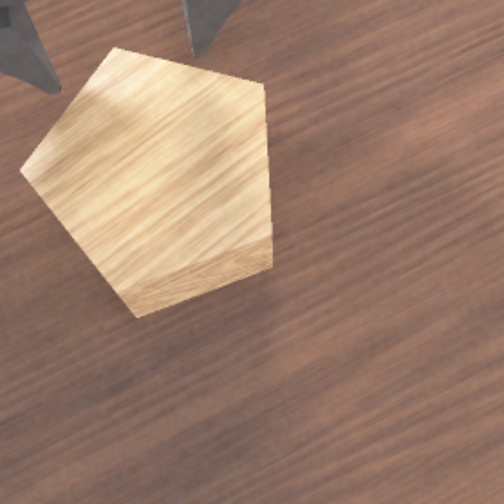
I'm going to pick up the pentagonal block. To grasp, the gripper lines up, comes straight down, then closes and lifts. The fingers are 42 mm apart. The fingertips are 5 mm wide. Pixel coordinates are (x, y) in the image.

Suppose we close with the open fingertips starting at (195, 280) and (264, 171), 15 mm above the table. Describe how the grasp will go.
A finger hits the pentagonal block on the way in.
